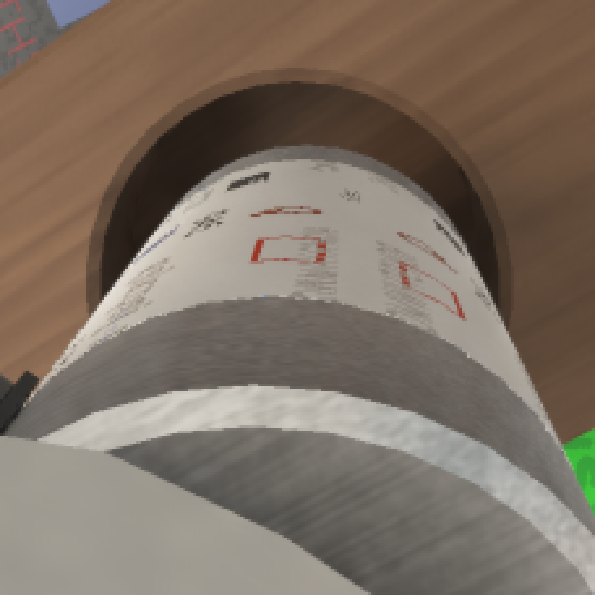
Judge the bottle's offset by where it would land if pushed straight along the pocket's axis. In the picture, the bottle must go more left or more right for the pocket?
More left
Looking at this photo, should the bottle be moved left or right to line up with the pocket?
It should be moved left.
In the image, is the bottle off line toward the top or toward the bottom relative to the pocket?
Toward the bottom
